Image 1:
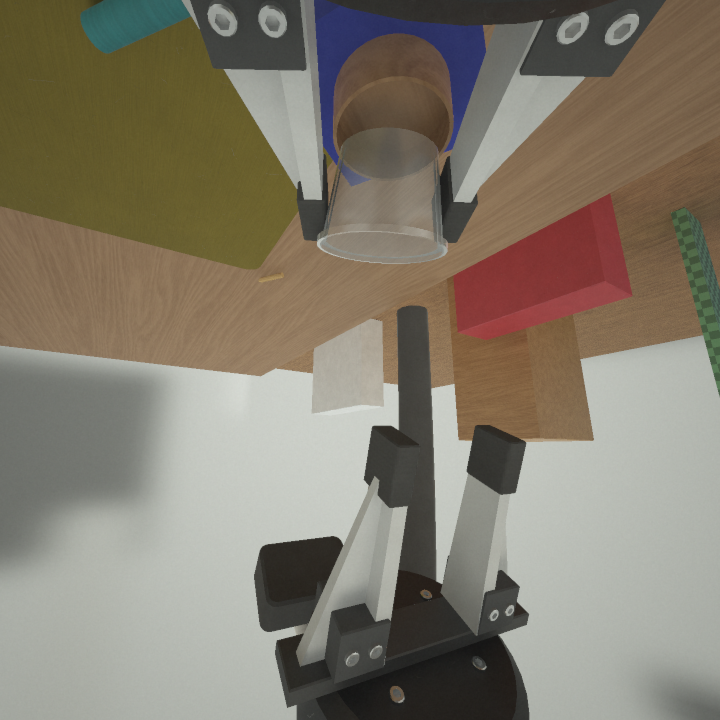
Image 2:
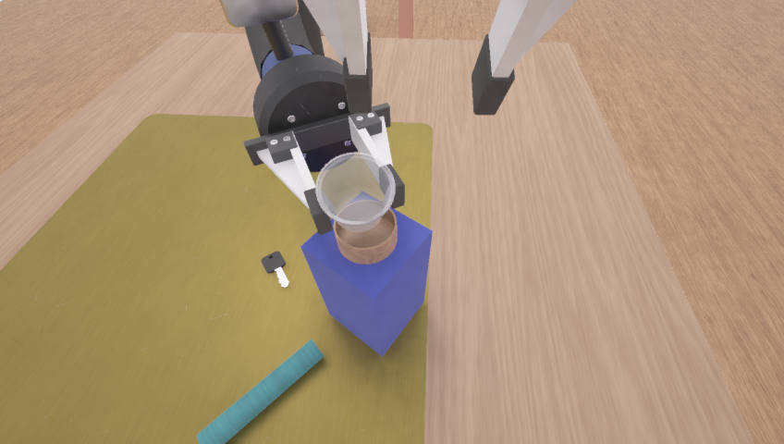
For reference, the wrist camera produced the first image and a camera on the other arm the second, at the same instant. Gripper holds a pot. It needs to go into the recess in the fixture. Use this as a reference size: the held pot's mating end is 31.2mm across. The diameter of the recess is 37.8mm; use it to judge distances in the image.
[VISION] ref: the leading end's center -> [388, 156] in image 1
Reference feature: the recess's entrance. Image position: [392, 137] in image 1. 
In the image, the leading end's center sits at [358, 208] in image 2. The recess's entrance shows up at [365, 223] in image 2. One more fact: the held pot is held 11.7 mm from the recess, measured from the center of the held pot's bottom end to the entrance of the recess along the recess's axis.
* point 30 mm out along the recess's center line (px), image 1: [394, 212]
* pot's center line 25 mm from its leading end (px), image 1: [382, 235]
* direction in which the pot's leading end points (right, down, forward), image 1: [0.08, -0.99, -0.07]
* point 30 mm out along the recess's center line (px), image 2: [360, 190]
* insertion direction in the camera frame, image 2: [0.02, 0.62, 0.78]
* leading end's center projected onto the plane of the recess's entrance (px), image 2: [360, 220]
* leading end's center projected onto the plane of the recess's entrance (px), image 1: [387, 127]
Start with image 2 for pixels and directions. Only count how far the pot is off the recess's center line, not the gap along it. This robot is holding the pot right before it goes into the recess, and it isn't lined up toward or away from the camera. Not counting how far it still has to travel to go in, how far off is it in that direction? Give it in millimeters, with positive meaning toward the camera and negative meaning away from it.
-3.2 mm
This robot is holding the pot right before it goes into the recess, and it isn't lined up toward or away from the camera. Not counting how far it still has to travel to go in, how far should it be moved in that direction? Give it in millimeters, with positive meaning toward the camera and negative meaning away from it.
+3.2 mm
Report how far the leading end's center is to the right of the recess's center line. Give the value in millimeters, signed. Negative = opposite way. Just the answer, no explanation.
-2.8
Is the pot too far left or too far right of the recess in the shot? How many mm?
Left, 2.8 mm
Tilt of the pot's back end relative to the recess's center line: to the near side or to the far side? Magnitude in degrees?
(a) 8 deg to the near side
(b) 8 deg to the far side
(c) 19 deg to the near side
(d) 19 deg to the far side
c
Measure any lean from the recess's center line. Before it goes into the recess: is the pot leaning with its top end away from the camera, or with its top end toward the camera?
toward
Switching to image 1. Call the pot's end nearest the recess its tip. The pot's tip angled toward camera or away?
toward
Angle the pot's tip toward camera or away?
away
